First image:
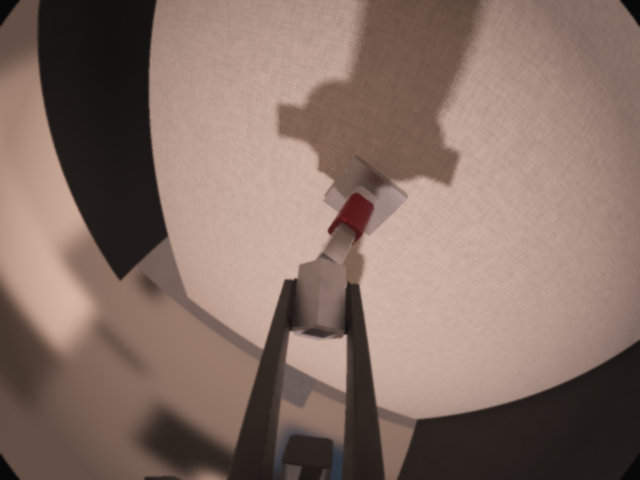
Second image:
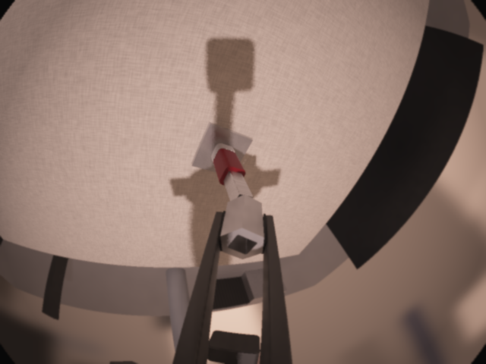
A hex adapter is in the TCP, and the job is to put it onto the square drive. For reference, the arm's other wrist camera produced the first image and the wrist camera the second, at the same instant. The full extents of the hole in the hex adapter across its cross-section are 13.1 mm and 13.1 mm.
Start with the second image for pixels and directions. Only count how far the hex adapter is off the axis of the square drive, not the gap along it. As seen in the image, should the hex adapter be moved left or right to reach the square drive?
Right

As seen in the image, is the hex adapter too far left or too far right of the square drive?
Too far left

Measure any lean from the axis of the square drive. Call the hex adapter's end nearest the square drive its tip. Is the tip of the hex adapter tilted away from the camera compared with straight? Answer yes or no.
yes

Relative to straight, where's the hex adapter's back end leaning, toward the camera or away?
It's leaning toward the camera.

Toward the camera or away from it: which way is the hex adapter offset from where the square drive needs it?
Away

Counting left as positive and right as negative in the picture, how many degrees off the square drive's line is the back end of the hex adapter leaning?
16°
